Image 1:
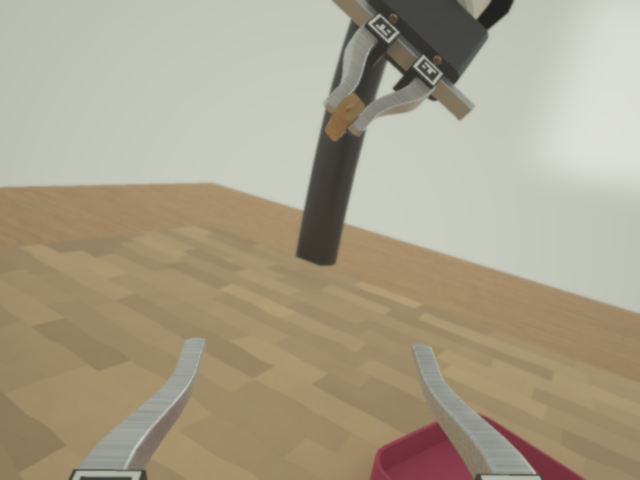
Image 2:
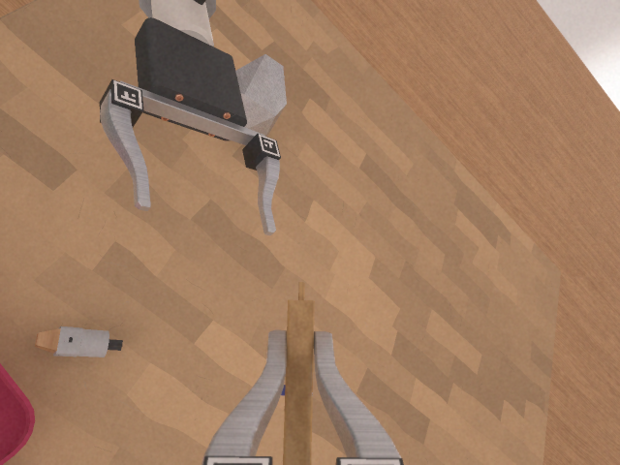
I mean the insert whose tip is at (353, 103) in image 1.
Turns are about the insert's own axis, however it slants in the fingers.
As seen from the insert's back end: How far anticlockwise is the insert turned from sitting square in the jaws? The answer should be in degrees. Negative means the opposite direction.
8
